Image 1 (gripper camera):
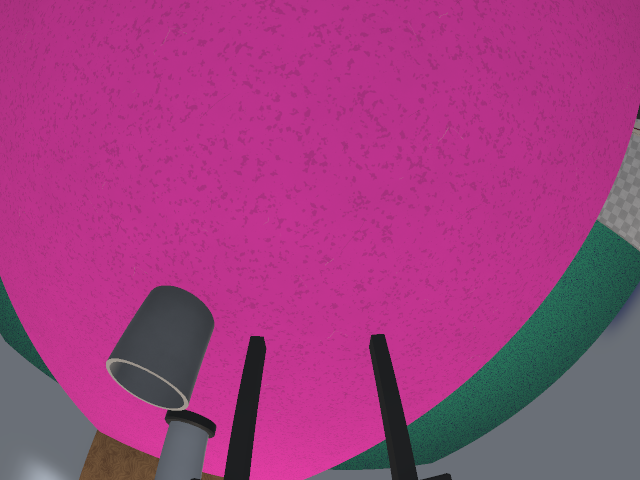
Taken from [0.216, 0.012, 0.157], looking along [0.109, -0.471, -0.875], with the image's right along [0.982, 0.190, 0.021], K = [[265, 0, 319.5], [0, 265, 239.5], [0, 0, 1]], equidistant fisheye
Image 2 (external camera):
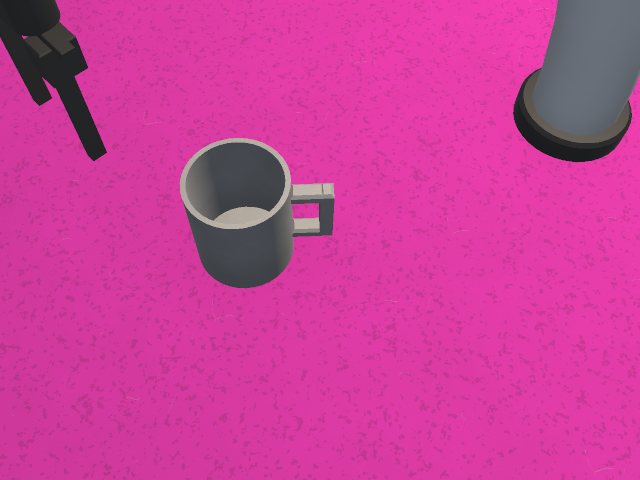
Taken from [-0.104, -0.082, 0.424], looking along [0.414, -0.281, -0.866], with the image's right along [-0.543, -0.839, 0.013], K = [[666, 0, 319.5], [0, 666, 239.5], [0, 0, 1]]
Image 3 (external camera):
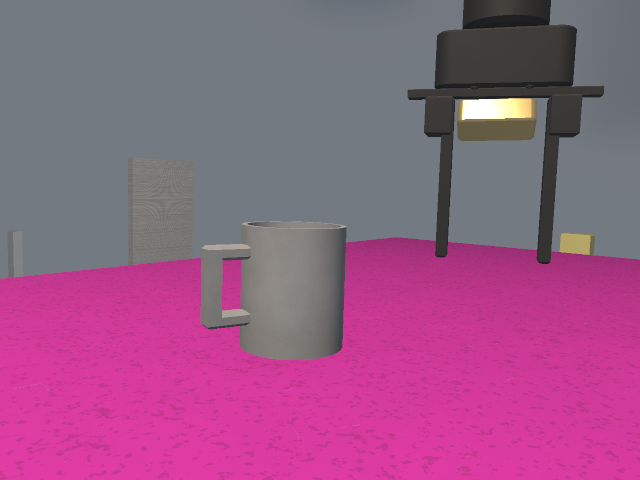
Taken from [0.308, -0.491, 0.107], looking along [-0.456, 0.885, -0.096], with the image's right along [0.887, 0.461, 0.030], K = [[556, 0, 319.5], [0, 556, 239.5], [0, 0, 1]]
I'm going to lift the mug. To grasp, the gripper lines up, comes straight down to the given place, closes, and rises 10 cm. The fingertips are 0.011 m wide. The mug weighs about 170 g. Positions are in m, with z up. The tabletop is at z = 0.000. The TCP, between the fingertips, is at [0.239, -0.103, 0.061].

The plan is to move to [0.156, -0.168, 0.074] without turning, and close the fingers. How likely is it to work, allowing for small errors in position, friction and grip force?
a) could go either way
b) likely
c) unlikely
b

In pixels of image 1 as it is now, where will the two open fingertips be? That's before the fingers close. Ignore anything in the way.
[153, 383] and [224, 395]
